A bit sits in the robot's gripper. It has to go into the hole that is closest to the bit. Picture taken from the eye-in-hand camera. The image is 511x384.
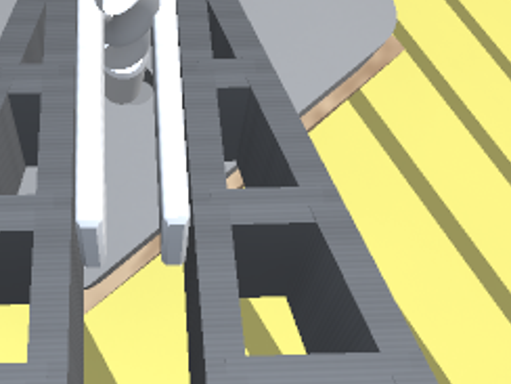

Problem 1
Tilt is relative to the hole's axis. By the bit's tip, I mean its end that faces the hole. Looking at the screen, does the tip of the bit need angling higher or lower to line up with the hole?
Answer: Lower

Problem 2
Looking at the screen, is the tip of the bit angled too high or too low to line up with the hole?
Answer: Too high

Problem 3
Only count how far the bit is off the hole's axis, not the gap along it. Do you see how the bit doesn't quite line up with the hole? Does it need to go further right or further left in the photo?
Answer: It needs to go further right.

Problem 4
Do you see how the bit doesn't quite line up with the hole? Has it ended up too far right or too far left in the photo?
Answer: It's ended up too far left.

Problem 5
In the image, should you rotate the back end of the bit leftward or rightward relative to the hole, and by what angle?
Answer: Leftward, 4°

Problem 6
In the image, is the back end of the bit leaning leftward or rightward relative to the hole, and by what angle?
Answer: Rightward, 4°

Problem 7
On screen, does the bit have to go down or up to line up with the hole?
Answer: Up

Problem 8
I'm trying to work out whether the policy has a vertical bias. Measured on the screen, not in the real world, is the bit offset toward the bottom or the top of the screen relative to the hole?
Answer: Bottom

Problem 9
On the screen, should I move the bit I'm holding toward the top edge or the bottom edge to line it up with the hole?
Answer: top
